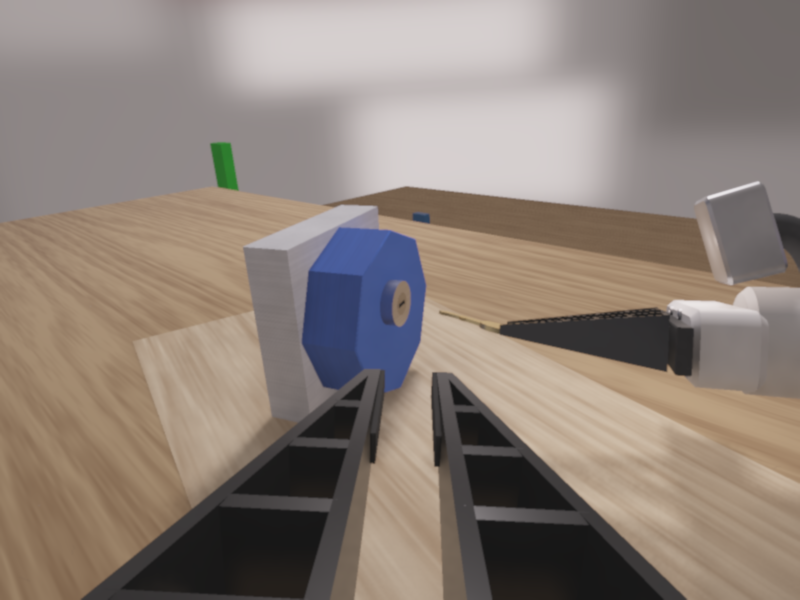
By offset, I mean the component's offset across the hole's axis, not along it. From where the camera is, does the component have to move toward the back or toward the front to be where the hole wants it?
back
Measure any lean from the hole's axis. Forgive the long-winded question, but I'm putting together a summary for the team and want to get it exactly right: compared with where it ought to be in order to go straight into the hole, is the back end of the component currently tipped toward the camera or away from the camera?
Toward
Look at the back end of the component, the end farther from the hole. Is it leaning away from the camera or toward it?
Toward it
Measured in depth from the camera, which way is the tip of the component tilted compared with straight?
Away from the camera
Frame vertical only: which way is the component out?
Toward the bottom
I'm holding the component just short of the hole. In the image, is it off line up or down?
down
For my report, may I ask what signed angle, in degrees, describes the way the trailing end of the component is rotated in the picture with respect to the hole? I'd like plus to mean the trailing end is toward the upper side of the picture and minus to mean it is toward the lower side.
-9°
